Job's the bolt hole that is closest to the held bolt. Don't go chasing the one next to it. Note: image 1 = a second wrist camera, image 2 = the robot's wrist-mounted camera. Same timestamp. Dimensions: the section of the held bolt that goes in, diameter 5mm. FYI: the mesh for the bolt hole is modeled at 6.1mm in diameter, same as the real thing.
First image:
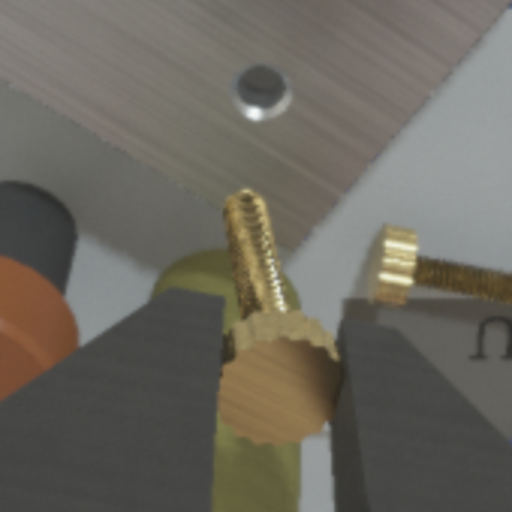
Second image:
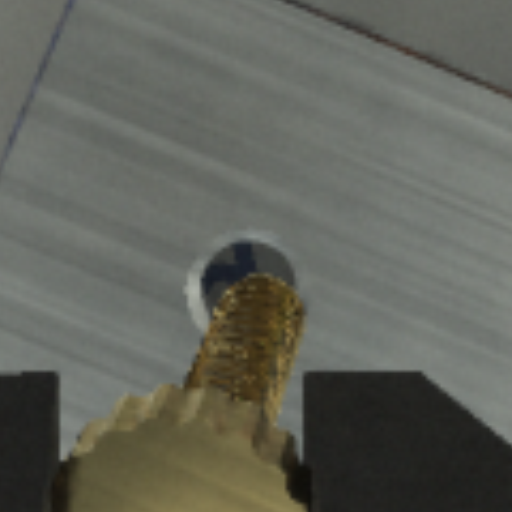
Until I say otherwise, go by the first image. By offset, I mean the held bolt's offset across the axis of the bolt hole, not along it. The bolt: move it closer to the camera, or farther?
Closer
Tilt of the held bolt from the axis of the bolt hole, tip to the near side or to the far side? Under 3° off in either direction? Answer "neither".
far side
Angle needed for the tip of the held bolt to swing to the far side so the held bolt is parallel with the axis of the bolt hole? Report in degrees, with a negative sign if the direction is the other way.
-5.0
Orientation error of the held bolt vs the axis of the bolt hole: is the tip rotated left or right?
left
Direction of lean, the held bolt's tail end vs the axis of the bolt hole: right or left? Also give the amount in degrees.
8.6° right
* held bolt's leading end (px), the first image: [244, 208]
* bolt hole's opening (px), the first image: [260, 91]
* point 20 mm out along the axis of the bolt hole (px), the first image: [251, 175]
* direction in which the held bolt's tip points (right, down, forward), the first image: [-0.12, -0.45, 0.89]
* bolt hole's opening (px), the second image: [248, 290]
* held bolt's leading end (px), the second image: [261, 316]
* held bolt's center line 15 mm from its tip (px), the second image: [228, 405]
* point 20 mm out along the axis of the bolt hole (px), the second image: [258, 359]
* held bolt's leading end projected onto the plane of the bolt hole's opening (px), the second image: [251, 244]
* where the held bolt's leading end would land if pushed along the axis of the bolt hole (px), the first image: [255, 111]
